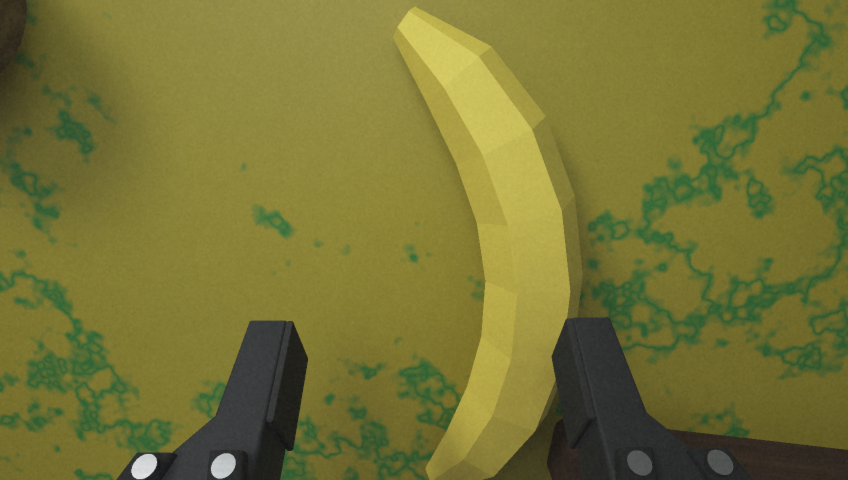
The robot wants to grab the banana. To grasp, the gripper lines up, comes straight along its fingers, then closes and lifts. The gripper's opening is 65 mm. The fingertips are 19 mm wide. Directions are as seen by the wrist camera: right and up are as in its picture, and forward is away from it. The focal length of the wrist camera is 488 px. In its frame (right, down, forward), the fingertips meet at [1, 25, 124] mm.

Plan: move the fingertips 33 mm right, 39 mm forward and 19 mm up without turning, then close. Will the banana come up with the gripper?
Yes
